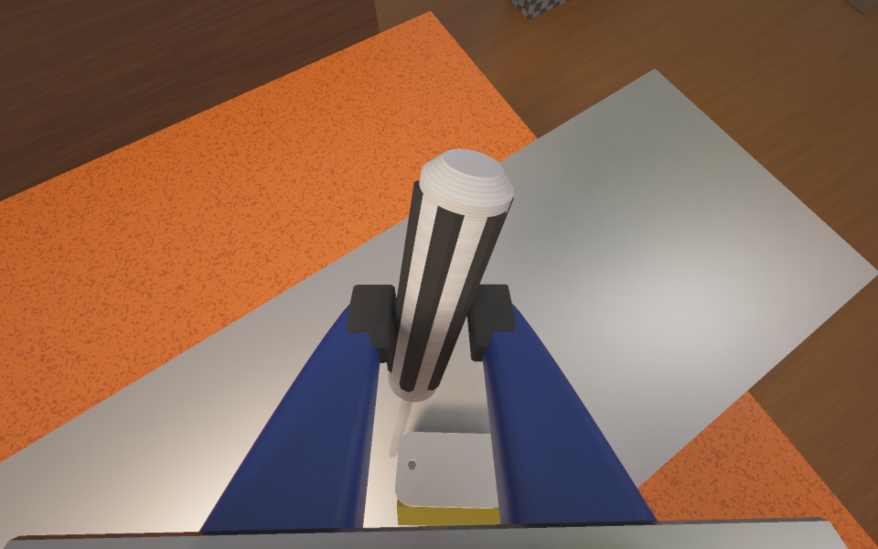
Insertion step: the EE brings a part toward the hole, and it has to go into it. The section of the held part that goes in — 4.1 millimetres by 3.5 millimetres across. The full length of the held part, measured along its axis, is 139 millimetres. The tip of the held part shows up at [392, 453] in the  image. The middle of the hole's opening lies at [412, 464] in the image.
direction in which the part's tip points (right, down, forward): [-0.19, 0.71, 0.67]
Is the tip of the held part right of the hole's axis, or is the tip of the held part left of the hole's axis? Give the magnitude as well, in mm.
left, 6.2 mm
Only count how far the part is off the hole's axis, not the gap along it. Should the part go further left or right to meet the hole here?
right
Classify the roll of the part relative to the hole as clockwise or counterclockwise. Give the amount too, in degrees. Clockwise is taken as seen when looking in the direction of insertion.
Unclear from this view: somewhere between 14° clockwise and 19° counterclockwise. A closer look or another angle would help.
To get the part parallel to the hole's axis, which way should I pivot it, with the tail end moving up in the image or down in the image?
down
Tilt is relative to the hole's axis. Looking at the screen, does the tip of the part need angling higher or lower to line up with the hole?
Higher
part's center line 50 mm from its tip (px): [405, 406]
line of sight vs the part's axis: 17°
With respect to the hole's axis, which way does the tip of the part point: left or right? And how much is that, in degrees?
left, 10°
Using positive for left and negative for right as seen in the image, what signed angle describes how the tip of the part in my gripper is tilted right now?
10°
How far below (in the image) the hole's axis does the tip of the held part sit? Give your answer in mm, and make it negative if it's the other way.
1.0
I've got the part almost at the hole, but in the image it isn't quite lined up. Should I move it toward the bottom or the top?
top
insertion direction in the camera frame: [-0.01, 0.61, 0.79]
